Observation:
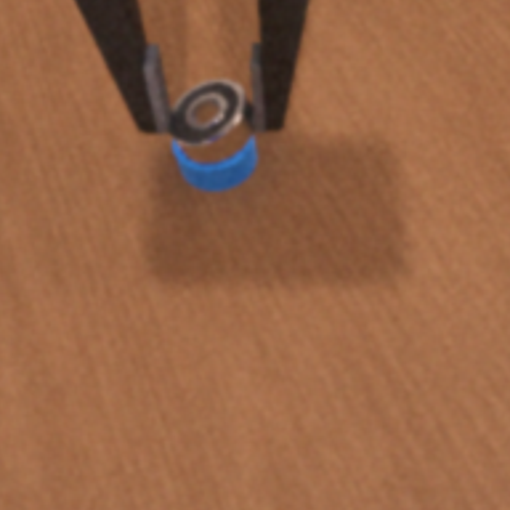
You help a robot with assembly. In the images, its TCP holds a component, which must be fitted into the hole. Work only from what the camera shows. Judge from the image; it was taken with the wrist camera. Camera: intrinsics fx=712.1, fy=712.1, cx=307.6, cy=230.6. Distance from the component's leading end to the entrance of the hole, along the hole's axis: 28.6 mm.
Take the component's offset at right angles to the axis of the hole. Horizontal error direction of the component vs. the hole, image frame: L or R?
R

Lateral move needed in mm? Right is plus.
-1.9 mm

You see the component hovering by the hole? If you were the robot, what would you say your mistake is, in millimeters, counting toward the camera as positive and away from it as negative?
+23.2 mm

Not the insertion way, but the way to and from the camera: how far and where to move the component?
23.2 mm farther from the camera

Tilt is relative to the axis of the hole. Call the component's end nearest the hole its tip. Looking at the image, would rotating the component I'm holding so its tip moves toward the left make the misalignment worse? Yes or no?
No

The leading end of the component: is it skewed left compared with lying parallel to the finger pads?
No
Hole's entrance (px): (212, 138)
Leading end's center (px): (219, 130)
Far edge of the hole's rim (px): (206, 113)
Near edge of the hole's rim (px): (219, 164)
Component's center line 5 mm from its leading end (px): (208, 114)
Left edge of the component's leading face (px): (182, 147)
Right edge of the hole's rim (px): (246, 129)
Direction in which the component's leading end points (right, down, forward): [0.33, 0.51, 0.79]
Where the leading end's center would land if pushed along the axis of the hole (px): (239, 209)
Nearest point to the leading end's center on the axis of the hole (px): (189, 54)
